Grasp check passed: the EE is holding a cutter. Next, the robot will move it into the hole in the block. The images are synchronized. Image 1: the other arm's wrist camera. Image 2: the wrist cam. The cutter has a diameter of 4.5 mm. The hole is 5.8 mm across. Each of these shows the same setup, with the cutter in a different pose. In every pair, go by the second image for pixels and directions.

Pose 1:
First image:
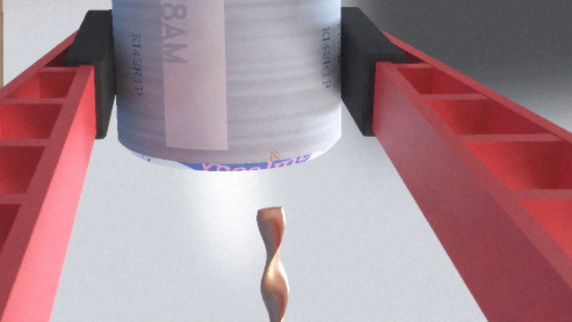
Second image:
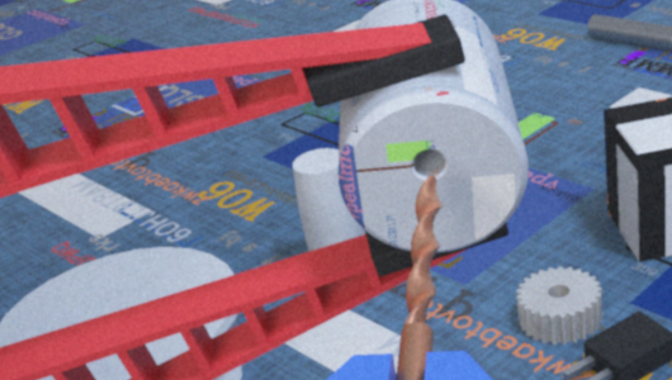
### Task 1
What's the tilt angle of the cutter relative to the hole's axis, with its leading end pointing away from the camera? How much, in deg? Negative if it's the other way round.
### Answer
0
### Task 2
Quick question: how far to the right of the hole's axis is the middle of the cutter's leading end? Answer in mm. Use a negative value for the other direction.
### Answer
0
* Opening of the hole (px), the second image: (429, 164)
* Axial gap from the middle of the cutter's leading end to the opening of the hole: 12 mm

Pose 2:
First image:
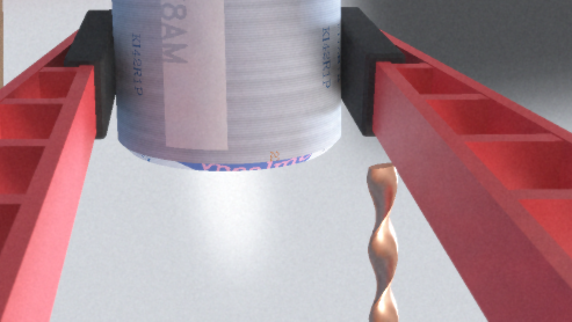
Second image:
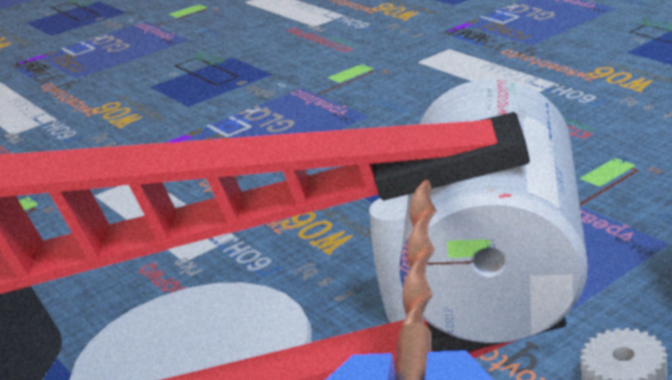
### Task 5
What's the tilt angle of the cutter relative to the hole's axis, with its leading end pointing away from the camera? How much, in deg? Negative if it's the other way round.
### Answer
+1
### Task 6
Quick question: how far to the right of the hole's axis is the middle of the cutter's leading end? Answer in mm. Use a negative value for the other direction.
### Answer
-12
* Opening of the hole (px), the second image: (488, 262)
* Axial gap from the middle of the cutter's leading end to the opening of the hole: 3 mm

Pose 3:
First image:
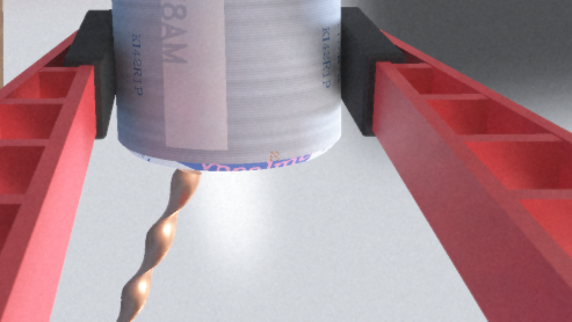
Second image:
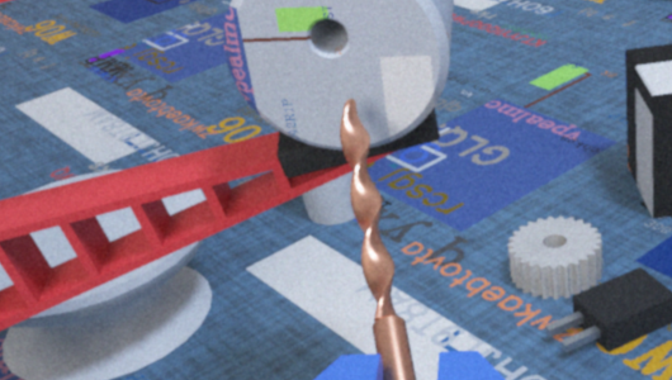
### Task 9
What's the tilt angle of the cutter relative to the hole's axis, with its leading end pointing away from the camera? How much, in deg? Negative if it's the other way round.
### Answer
-17
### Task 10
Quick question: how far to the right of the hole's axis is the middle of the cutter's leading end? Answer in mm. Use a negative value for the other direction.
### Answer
+6
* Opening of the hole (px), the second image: (328, 37)
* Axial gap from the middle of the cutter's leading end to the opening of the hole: 5 mm
